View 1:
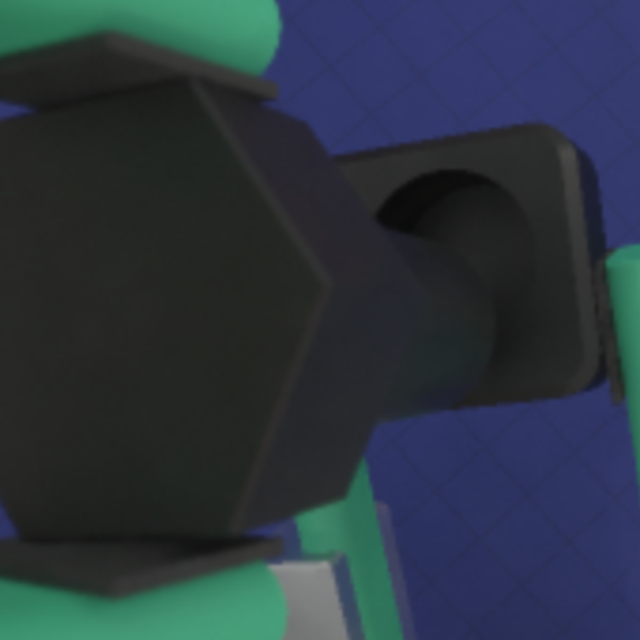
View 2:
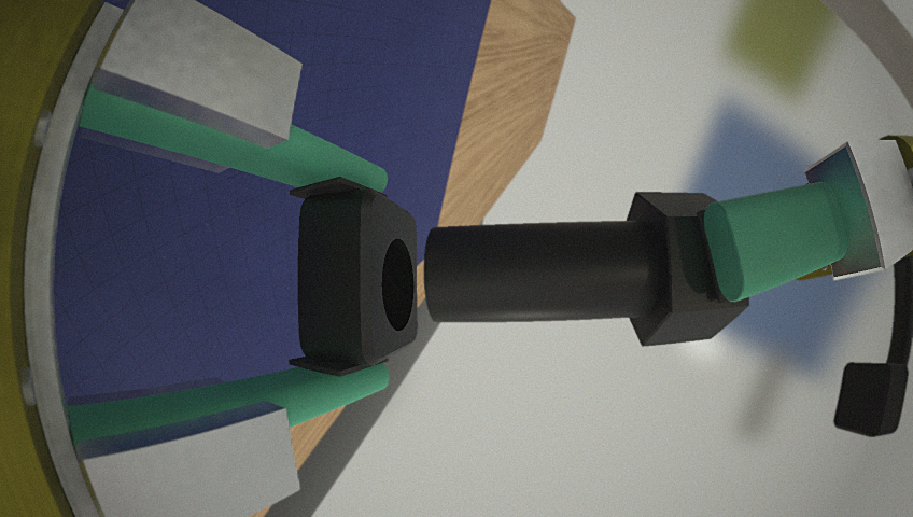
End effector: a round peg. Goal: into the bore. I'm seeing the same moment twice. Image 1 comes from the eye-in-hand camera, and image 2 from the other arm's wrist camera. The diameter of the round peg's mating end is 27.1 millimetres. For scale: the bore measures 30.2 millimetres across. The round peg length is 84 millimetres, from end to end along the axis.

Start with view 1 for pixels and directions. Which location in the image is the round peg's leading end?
(409, 327)

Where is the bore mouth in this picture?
(447, 259)

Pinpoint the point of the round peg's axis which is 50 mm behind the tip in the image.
(265, 322)

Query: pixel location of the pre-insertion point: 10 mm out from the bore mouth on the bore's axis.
(429, 255)

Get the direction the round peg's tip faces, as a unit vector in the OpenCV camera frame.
[0.21, 0.06, 0.97]

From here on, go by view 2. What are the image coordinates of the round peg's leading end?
(436, 274)

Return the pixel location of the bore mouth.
(399, 284)

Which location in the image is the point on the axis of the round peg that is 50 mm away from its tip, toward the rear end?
(613, 269)

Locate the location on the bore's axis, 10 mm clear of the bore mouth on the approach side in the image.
(429, 284)

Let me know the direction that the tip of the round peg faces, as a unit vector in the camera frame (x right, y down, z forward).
[-0.98, 0.03, 0.18]

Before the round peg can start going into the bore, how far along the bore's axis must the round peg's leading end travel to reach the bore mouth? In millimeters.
15.1 mm

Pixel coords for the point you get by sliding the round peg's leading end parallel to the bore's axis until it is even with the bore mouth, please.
(387, 275)

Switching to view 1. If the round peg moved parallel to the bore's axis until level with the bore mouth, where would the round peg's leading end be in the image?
(439, 328)

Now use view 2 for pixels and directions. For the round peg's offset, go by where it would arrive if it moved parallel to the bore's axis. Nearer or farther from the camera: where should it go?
farther

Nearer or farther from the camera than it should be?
nearer

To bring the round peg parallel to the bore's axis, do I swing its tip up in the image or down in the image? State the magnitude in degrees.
0°

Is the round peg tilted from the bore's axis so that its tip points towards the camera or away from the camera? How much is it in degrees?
0°

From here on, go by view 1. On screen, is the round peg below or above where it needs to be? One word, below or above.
below

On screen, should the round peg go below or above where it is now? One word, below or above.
above
